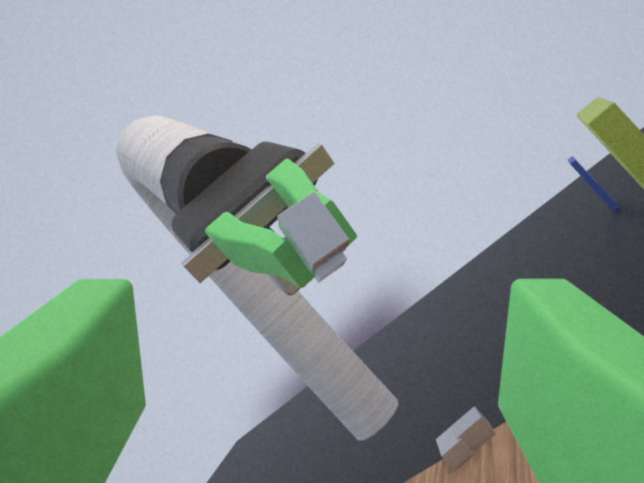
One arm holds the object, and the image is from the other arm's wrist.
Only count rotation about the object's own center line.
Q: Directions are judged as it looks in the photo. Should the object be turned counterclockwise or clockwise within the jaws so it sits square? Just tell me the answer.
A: counterclockwise
